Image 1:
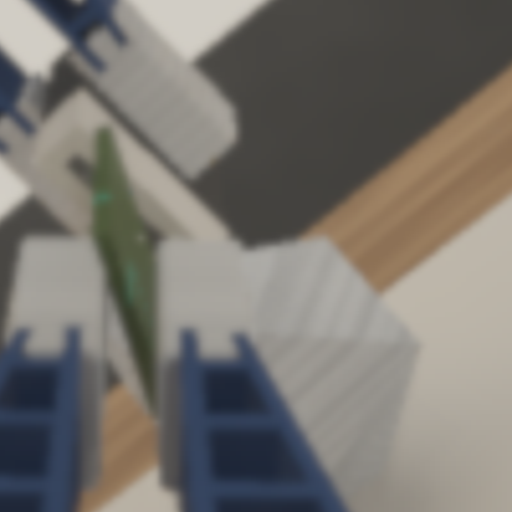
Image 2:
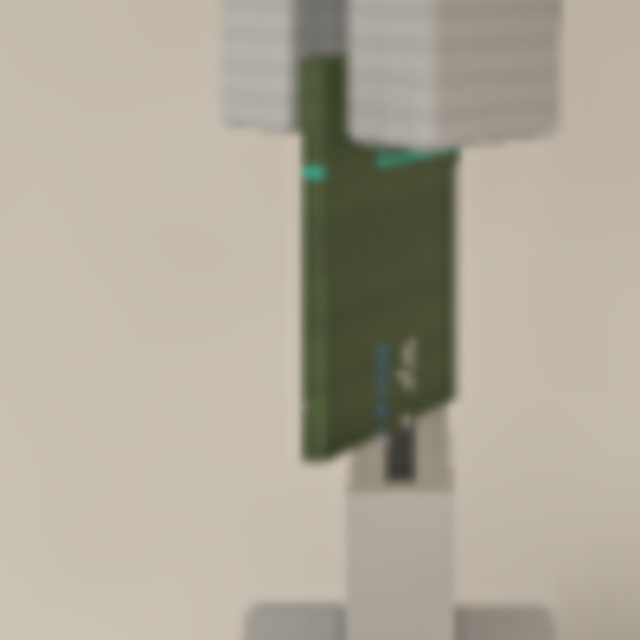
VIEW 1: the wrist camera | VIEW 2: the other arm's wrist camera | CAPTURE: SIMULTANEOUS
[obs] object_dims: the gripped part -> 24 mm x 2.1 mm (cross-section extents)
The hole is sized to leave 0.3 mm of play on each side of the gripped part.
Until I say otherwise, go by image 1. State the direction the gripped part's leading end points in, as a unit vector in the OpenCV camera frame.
[0.01, -0.24, 0.97]
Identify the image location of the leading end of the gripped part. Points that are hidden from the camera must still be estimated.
(129, 206)
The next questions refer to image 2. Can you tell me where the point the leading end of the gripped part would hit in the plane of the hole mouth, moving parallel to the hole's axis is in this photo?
(384, 448)
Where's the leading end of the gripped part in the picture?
(384, 429)
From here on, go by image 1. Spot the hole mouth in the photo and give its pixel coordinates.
(134, 220)
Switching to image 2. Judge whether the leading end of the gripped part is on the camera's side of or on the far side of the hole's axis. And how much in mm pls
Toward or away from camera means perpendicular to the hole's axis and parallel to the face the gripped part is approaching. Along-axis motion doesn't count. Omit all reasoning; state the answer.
camera's side, 2.5 mm
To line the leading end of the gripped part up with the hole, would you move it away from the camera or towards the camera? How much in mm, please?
away, 2.5 mm
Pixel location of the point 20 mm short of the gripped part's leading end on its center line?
(385, 194)
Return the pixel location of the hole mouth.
(401, 440)
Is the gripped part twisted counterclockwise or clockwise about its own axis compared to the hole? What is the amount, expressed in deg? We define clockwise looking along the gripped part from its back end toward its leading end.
clockwise, 27°
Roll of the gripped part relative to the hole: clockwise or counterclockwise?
clockwise
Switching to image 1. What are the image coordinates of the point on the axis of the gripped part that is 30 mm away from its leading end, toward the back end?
(131, 318)
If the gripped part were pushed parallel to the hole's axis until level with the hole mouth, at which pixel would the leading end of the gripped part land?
(129, 201)
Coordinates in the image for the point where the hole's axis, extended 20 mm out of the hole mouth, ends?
(135, 292)
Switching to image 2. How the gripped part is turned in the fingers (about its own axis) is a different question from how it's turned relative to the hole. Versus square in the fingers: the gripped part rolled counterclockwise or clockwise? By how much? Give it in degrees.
counterclockwise, 17°
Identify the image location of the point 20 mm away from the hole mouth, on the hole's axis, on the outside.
(403, 210)
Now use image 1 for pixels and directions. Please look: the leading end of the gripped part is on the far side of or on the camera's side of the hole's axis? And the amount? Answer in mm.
camera's side, 2.8 mm
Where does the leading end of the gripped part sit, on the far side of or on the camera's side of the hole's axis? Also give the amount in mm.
camera's side, 2.8 mm
